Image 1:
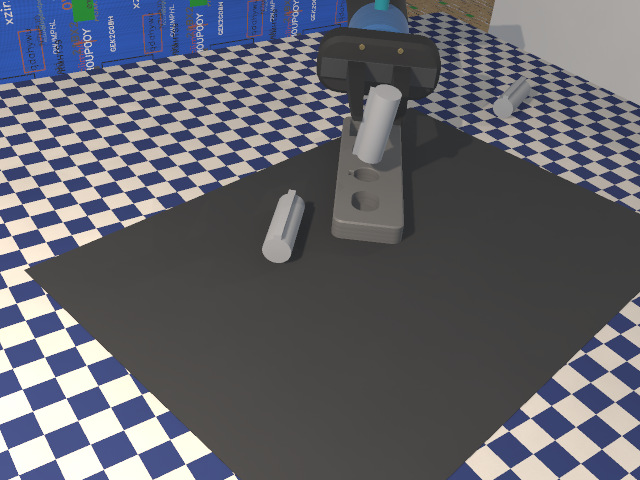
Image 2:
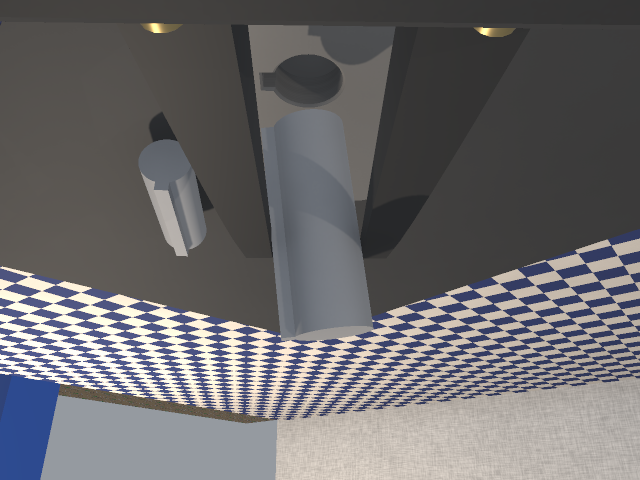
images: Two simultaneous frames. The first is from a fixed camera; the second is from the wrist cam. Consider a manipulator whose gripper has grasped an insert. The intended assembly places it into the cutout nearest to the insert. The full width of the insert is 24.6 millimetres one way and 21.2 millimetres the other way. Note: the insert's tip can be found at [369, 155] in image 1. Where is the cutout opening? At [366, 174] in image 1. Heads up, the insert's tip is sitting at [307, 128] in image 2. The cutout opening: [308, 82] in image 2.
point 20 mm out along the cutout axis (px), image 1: [369, 153]
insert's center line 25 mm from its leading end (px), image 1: [376, 131]
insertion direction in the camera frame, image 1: [-0.08, 0.81, 0.58]
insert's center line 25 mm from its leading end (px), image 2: [317, 204]
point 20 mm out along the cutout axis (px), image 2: [307, 133]
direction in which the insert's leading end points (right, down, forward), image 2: [-0.12, -0.94, 0.31]
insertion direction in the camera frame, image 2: [0.00, -0.89, 0.45]
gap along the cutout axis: 18.2 mm
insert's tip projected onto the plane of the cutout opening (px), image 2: [308, 82]
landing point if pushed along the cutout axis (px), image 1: [366, 174]
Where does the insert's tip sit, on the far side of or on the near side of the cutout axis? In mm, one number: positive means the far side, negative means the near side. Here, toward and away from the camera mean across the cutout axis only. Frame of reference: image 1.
0.0
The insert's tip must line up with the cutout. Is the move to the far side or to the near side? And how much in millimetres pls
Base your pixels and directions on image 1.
0.0 mm
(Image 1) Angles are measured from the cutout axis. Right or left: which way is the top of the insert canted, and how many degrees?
Right, 7 degrees
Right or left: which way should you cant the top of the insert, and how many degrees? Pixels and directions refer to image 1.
Left, 7 degrees
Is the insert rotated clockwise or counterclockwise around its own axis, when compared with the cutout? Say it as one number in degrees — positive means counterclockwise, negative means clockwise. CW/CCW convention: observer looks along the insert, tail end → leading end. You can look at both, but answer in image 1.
0
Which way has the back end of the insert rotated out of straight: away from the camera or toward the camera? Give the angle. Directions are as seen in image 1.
Toward the camera, 8°
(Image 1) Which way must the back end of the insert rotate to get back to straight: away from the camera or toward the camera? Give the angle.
Away from the camera, 8°
